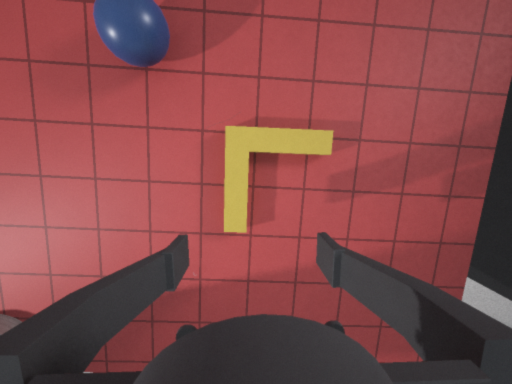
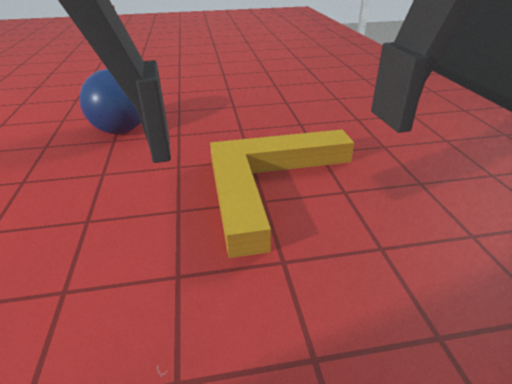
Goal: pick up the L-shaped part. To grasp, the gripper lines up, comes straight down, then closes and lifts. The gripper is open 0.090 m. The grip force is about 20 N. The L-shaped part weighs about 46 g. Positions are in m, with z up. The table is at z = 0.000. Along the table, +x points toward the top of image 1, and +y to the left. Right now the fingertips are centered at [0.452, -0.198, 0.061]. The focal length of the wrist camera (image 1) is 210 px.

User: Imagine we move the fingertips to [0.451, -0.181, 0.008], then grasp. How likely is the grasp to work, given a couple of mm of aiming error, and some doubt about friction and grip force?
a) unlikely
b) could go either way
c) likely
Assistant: c

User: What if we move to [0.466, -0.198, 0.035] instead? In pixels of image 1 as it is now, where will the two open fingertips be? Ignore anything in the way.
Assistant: [197, 220] and [307, 219]

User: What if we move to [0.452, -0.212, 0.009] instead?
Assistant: [219, 226] and [313, 225]
